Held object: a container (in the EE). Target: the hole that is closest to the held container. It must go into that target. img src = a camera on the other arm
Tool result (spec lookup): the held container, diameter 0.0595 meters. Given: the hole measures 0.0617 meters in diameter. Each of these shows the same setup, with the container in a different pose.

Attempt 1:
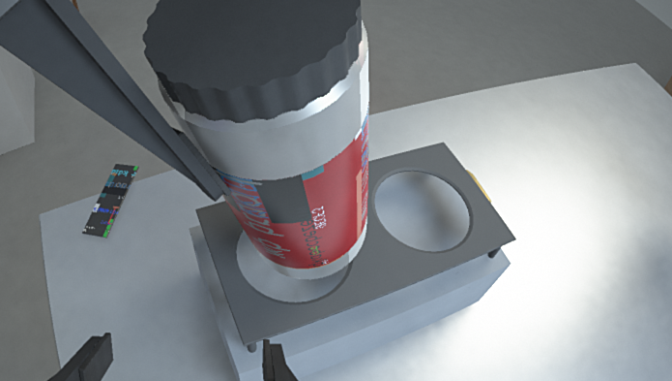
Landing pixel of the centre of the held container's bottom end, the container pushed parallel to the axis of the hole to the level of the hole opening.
(306, 242)

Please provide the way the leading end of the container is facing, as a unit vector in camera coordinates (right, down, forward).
[0.19, 0.38, 0.91]

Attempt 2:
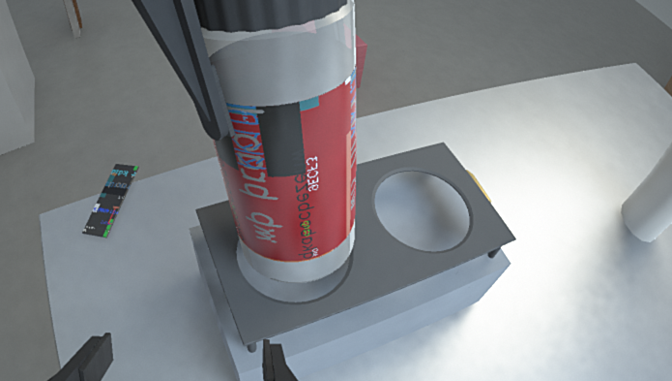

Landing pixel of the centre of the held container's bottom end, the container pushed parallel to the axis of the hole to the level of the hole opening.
(296, 246)

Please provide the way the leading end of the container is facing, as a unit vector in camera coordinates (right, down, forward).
[0.12, 0.65, 0.75]

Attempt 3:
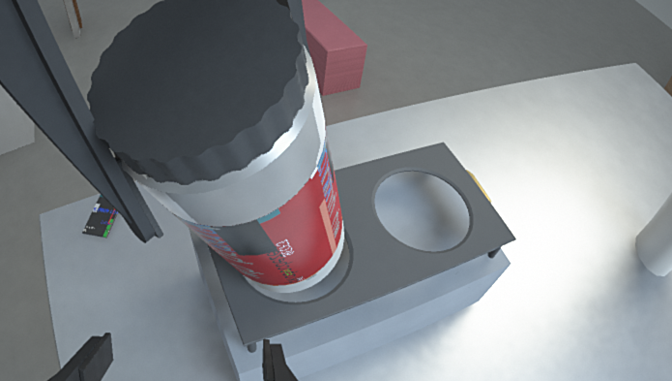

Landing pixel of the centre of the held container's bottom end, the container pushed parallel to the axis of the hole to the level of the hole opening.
(286, 248)

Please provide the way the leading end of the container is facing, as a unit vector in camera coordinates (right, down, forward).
[0.21, 0.32, 0.92]

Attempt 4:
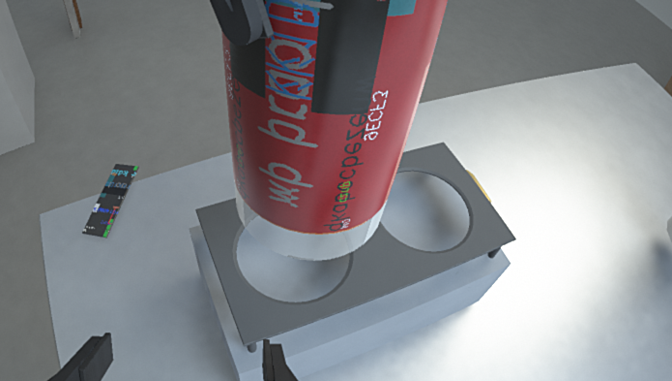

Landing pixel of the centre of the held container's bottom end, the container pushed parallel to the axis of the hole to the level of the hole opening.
(299, 273)

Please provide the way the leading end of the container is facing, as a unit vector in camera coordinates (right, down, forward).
[0.00, 0.56, 0.83]

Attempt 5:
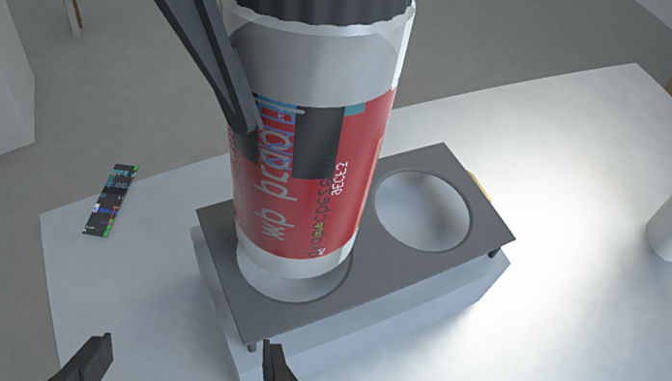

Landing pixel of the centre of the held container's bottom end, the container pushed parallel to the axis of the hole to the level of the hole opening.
(293, 249)

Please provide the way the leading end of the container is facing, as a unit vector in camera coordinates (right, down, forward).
[-0.01, 0.56, 0.83]

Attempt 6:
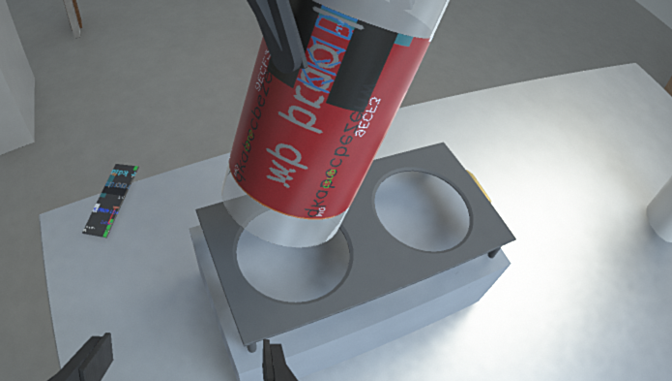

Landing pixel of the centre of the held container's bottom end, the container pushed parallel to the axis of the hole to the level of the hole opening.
(279, 242)

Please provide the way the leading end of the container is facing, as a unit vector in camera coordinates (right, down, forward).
[-0.26, 0.69, 0.67]

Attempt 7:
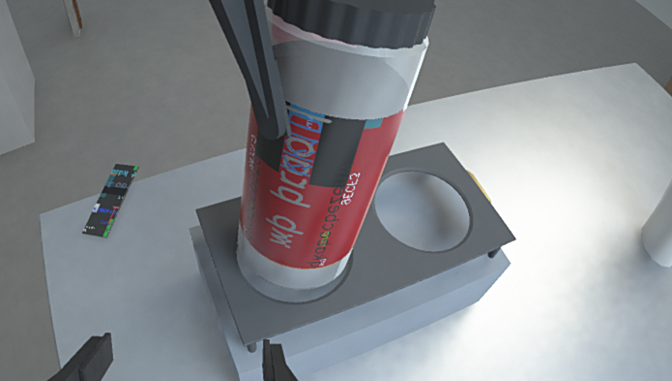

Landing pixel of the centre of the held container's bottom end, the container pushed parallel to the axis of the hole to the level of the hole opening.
(293, 249)

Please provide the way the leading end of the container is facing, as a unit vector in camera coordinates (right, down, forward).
[-0.11, 0.65, 0.76]

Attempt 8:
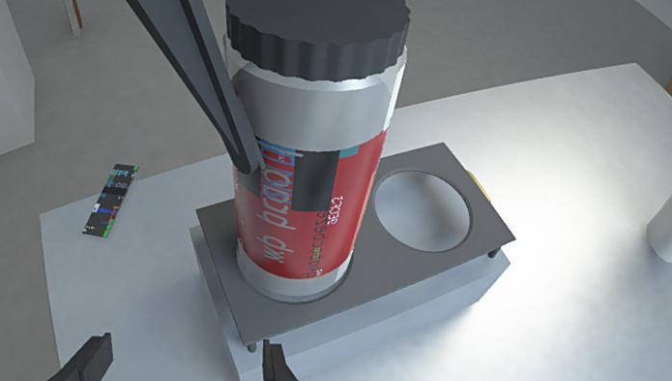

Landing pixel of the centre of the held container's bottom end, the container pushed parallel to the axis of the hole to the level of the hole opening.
(294, 250)

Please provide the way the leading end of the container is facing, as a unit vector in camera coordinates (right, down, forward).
[-0.01, 0.56, 0.83]
